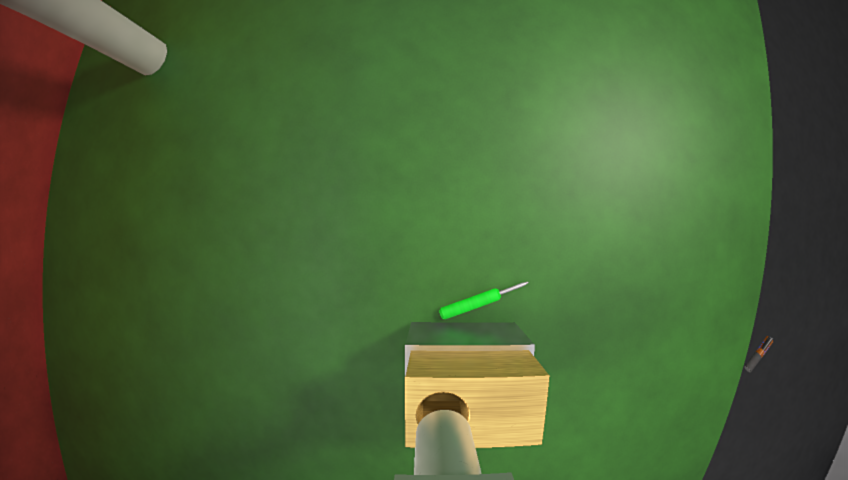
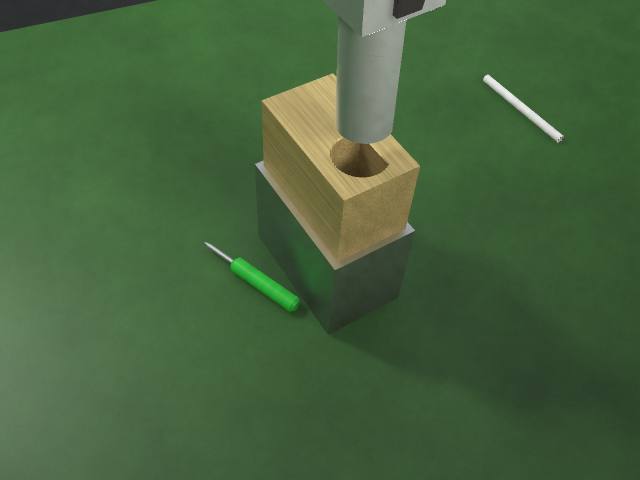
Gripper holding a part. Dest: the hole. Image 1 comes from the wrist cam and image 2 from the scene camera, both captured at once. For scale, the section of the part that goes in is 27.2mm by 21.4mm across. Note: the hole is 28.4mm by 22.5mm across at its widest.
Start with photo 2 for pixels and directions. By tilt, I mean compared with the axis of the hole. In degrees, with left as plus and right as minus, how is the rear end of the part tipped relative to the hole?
+2°
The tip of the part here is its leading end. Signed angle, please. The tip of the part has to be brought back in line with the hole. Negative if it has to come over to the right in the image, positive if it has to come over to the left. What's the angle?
2°
